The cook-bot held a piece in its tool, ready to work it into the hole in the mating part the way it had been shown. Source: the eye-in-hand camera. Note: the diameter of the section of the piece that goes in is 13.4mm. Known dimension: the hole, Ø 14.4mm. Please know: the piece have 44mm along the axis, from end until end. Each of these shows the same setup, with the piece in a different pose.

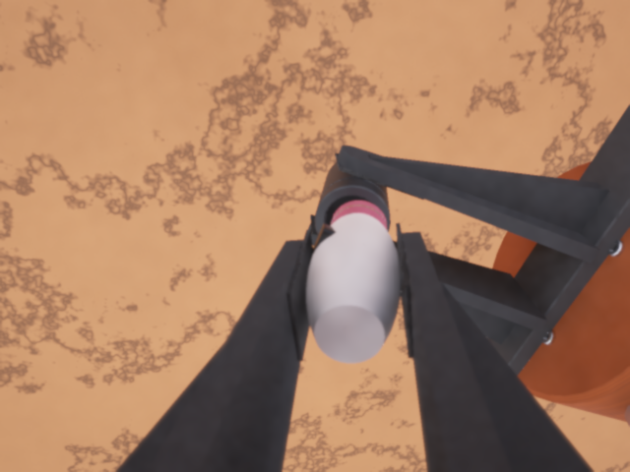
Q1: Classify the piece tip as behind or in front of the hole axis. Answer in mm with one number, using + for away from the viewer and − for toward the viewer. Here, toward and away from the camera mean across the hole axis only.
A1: -2.7
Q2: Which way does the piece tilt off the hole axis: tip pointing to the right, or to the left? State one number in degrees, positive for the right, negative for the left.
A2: 0.8
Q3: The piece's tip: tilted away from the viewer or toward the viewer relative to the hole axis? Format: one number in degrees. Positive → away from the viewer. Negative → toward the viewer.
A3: -0.1
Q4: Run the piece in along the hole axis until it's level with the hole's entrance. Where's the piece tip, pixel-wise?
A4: [359, 213]

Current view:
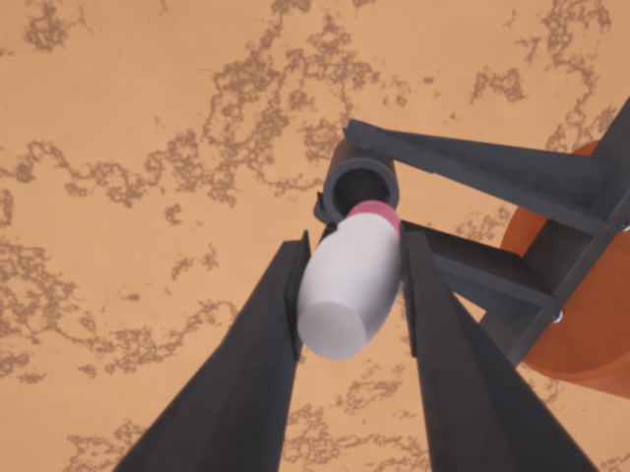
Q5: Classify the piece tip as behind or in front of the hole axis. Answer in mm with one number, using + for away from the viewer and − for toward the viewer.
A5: 4.2
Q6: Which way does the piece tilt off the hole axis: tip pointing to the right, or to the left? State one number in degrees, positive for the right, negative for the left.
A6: 9.1
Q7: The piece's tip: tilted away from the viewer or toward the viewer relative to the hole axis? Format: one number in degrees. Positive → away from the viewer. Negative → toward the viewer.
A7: 0.8
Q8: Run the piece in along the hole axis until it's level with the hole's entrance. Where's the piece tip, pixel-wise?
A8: [373, 211]
